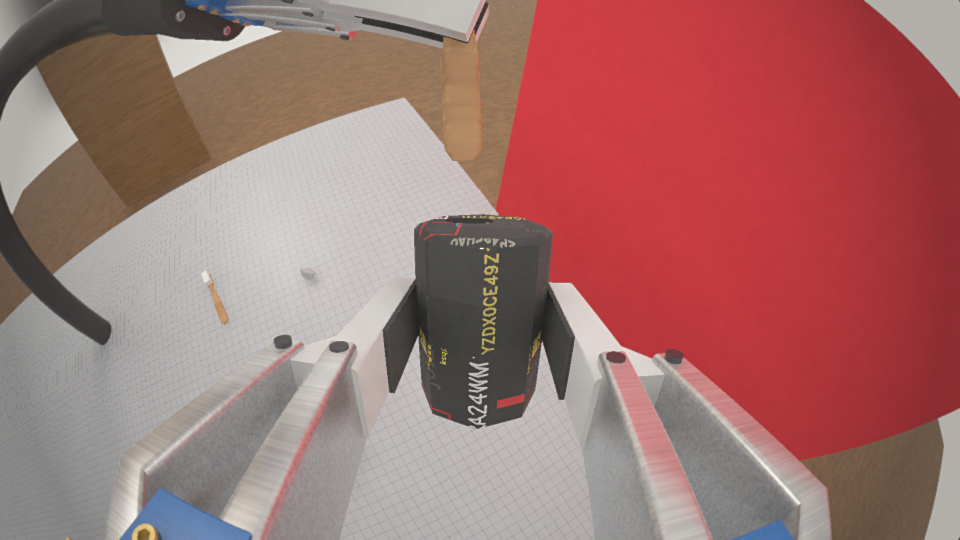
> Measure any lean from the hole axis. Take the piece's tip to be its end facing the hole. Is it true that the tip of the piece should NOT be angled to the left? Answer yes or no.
no

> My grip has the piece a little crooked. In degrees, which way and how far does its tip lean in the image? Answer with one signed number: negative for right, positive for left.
-3°

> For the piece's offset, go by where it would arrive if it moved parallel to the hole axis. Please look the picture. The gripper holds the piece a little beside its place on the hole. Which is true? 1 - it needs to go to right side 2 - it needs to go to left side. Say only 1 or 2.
1
